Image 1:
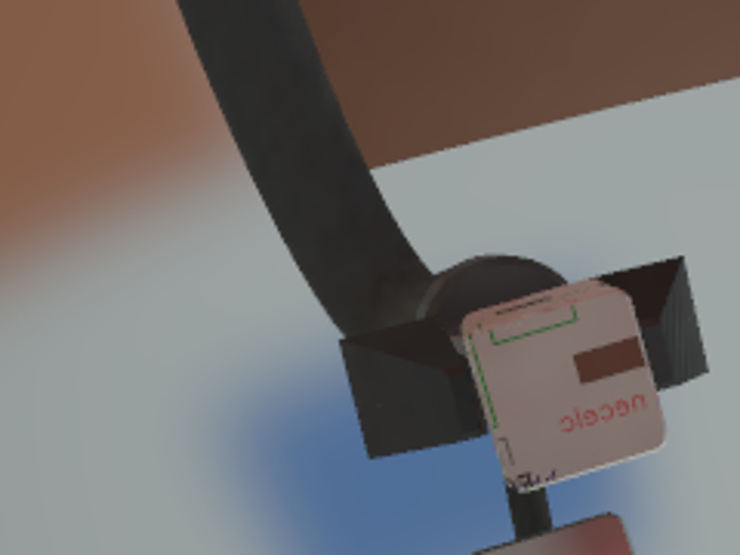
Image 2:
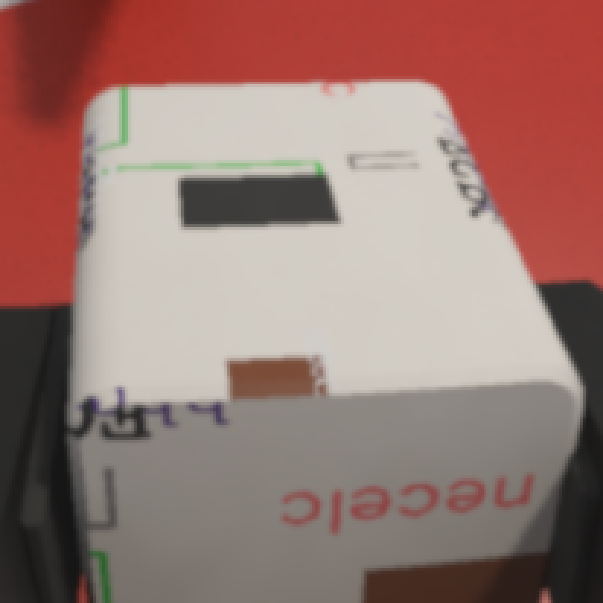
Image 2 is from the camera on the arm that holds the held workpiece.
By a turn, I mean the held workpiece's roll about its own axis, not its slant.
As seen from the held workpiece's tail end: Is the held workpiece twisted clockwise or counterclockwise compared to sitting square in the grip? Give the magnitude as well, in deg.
clockwise, 3°
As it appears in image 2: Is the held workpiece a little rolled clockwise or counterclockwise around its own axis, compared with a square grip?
clockwise
